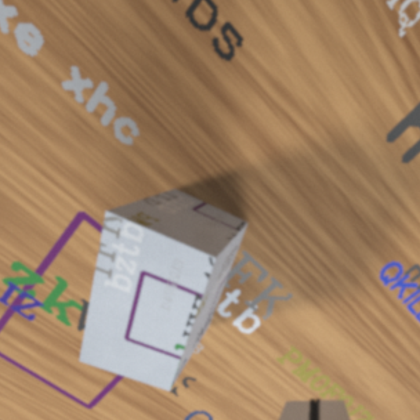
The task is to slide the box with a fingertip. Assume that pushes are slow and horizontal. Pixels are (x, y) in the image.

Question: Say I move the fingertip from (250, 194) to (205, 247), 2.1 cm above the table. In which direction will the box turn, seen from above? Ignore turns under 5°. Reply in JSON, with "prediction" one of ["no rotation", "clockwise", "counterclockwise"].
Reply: {"prediction": "no rotation"}
